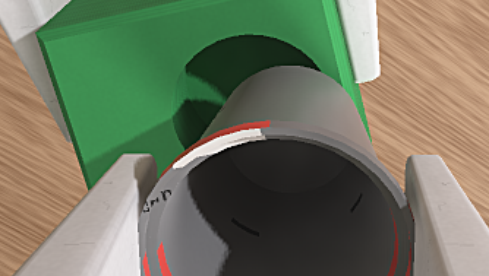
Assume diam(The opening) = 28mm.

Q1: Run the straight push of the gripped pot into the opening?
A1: Not yet. Shift the gripped pot 7.0 mm left and 2.7 mm closer to the camera. Then slide it straight in.
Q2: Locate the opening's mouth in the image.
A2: [252, 111]
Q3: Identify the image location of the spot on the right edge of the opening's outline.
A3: [332, 122]
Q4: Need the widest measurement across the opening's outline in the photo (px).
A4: 162
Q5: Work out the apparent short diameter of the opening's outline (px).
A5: 149
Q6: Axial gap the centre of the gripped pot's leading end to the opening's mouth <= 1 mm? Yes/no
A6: Yes
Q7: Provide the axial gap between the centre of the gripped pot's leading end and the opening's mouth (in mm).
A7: 0.2
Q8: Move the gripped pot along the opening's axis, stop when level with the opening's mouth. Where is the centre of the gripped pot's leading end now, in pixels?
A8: [290, 131]
